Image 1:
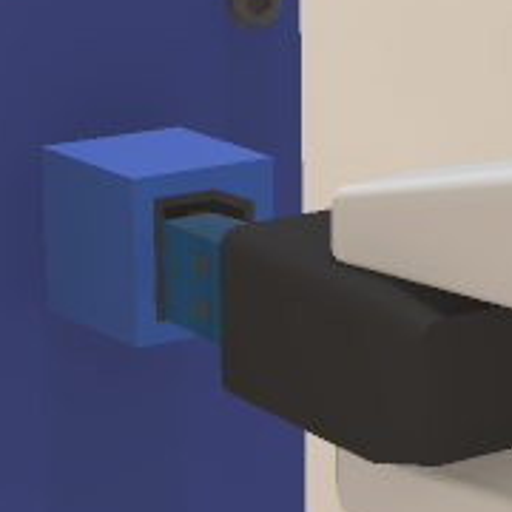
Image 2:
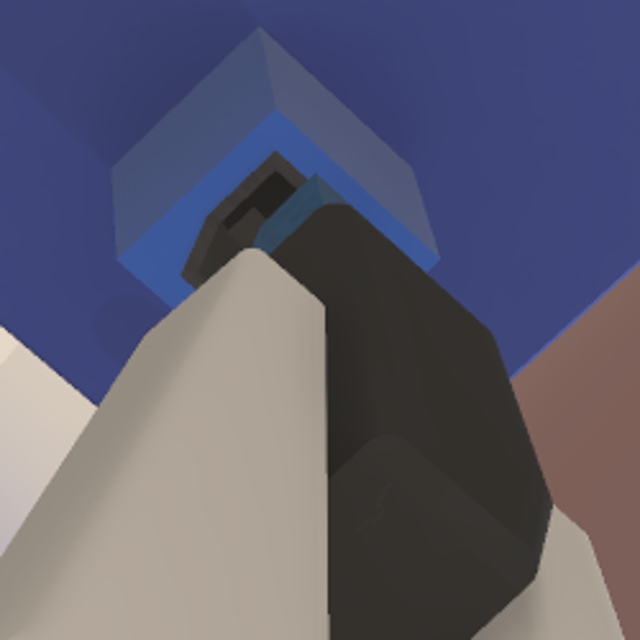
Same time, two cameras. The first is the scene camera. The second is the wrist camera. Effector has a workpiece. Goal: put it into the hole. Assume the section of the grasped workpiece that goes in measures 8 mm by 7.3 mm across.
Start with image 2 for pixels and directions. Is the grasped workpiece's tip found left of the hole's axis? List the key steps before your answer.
Tip at (319, 259), hole at (279, 259)
Gap along the axis ≈ 3.7 mm
Pushed straight in, it lands at (313, 234)
Its miss has a component of 38.8 px right
Scale that way ≈ 17.16 px/mm
Offset = 38.8 / 17.16 = 2.3 mm
Final answer: no
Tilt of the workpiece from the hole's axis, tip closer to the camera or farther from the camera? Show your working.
If it were straight, the workpiece would be seen about 25° from end-on
It's seen about 23° from end-on
Its tail end leans 25 - 23 = 2° closer to the camera, so its tip points farther from the camera
Final answer: farther
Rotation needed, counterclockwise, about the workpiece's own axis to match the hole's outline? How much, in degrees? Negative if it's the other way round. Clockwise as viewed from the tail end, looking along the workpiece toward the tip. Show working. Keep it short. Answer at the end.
Across its tip, its midline runs from (274, 302) to (364, 216)
Matched to the hole, that would run from (274, 302) to (365, 216)
So it's rolled about 1° counterclockwise
Final answer: -1
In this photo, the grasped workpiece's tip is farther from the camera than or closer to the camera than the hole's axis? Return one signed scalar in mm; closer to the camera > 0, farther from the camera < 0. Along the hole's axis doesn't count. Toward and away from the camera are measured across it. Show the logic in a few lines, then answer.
Image 2: tip at (319, 259), hole at (279, 259)
Image 1: tip at (203, 262), hole at (205, 251)
Let g be the gap along the axis, d the offset away from image 2's camera, and s the offset to the right in image 2
s ≈ 2.3 mm
In image 2 it looks 0.4 mm out along the axis: 0.41 g + 0.91 d - 0.01 s = 0.4
In image 1 it looks 0.1 mm out along the axis: 0.57 g + 0.12 d - 0.81 s = 0.1
Solving: g = 3.7 mm, d = -1.2 mm
Final answer: 1.2
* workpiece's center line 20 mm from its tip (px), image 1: (345, 324)
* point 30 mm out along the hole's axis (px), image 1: (428, 335)
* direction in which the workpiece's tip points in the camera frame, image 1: [-0.62, -0.24, 0.75]
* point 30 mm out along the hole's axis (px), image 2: (326, 508)
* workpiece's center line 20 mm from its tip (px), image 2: (354, 409)
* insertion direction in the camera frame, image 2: [-0.09, -0.38, 0.92]
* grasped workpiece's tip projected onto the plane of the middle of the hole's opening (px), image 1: (178, 252)
